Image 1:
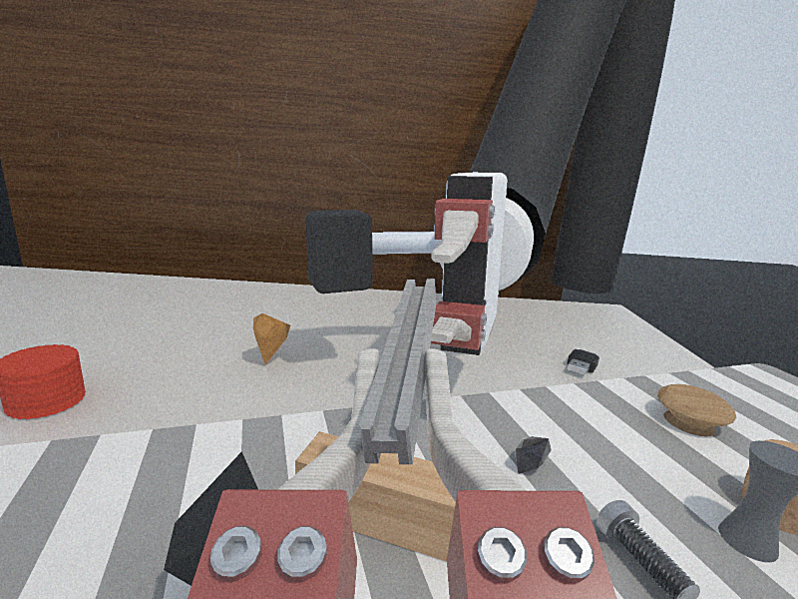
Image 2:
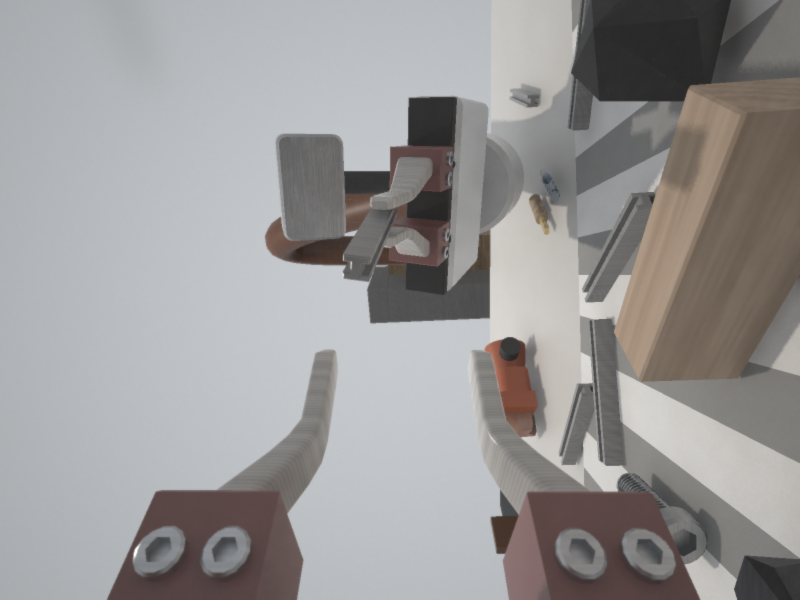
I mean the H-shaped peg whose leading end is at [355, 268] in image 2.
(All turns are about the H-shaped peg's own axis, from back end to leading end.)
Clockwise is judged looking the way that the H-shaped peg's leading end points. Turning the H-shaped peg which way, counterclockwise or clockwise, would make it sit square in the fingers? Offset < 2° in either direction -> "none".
Clockwise
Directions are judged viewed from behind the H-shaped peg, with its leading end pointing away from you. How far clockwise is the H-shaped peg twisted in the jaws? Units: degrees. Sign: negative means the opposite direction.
-5.3
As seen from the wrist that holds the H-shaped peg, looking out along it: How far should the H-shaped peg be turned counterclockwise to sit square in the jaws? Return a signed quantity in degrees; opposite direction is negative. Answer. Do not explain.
-5.3
